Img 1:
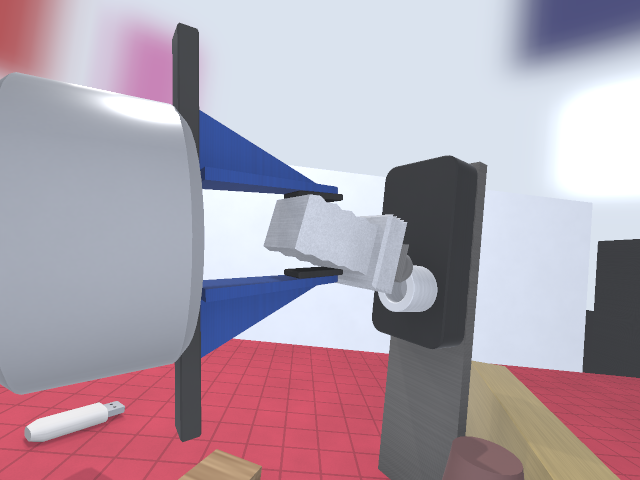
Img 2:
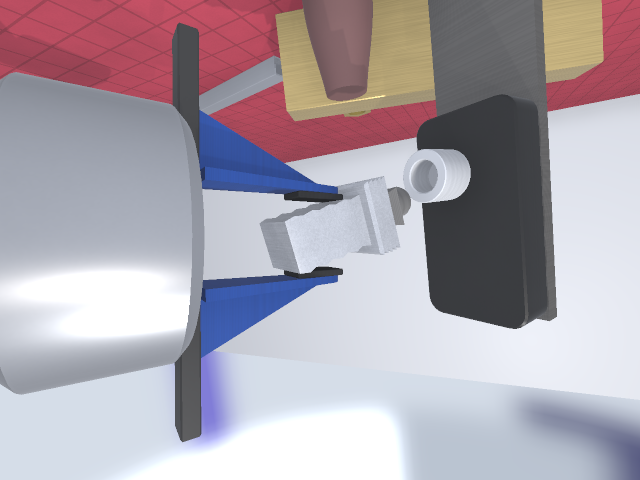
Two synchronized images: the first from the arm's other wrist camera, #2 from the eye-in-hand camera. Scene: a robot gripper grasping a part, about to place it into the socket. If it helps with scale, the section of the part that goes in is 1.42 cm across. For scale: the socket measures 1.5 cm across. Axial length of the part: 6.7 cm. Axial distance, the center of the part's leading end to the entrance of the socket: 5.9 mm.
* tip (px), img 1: (402, 268)
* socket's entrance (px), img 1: (394, 287)
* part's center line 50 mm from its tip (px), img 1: (321, 236)
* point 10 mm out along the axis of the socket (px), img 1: (380, 286)
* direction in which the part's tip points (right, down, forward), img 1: [0.77, 0.30, 0.56]
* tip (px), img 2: (401, 200)
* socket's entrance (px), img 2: (422, 176)
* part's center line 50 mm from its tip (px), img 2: (315, 232)
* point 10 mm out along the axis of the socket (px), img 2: (407, 177)
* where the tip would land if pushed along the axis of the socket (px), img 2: (409, 199)
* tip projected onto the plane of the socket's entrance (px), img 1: (410, 269)
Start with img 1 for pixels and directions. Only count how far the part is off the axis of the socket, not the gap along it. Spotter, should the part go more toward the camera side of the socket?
No
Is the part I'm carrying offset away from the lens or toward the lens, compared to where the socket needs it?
It's offset toward the lens.
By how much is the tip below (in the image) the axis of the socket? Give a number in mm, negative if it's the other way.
-9
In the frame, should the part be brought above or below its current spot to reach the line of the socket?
Below
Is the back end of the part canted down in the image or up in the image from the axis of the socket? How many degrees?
up, 10°
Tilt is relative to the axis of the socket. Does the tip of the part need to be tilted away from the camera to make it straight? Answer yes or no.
no
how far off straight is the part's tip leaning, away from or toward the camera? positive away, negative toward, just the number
+2°
